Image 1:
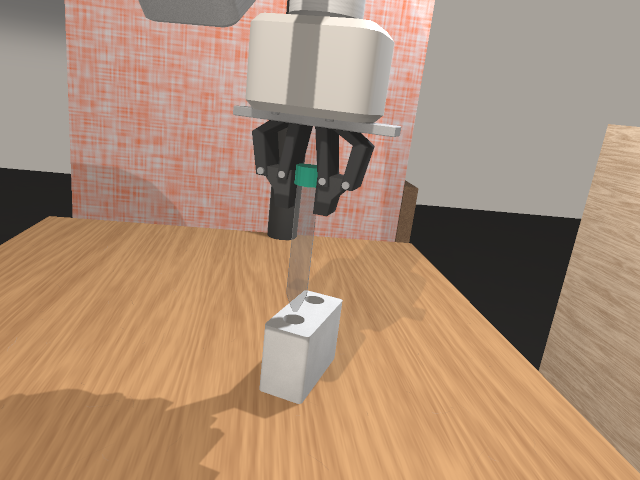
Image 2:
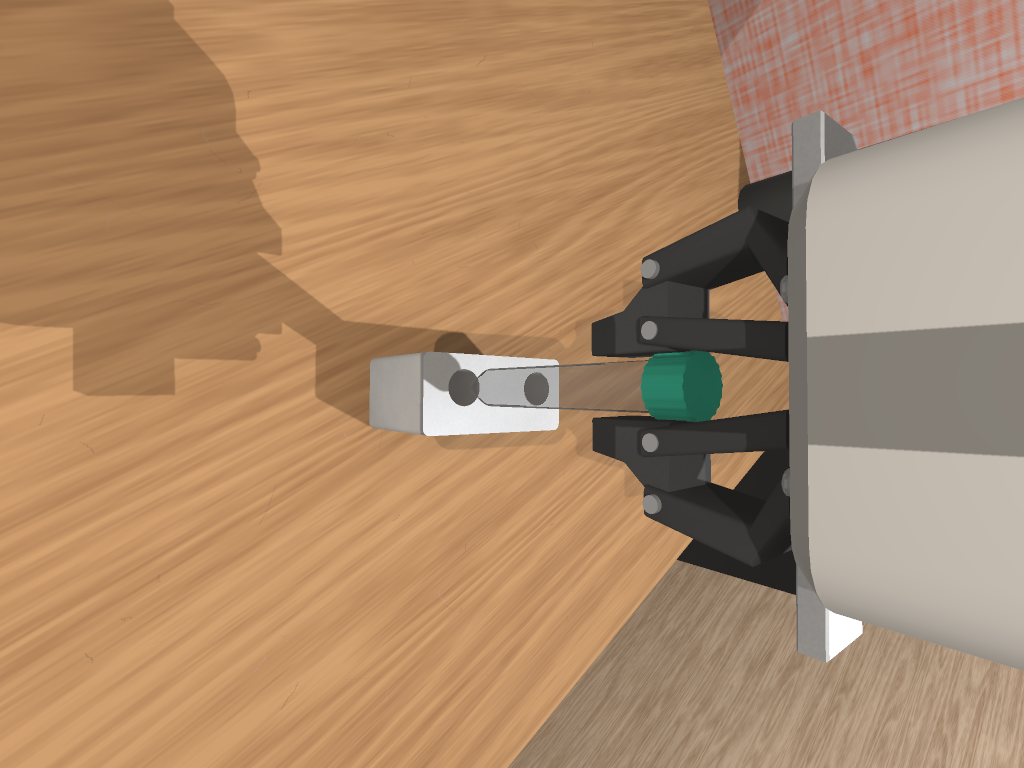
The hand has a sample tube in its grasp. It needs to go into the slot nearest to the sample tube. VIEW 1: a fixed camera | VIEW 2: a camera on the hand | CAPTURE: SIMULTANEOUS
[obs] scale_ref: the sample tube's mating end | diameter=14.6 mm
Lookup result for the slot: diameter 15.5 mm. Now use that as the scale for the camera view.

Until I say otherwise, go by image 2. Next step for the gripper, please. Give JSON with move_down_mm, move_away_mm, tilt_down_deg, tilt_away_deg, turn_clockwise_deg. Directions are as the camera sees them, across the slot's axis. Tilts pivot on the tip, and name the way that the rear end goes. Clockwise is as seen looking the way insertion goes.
{"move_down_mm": 0.0, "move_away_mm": 0.0, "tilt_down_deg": 0, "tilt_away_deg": 0, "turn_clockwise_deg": 0}
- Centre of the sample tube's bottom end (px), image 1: (294, 311)
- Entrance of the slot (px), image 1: (293, 319)
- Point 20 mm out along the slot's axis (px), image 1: (296, 293)
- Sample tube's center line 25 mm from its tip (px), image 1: (298, 278)
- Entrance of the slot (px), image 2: (464, 387)
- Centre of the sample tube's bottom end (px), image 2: (472, 387)
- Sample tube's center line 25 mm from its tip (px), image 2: (511, 387)
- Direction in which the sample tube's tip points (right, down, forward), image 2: [-0.62, 0.01, 0.78]
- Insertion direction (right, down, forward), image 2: [-0.62, 0.01, 0.78]
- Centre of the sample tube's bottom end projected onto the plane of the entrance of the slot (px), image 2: (464, 387)
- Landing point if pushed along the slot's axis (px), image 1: (293, 319)
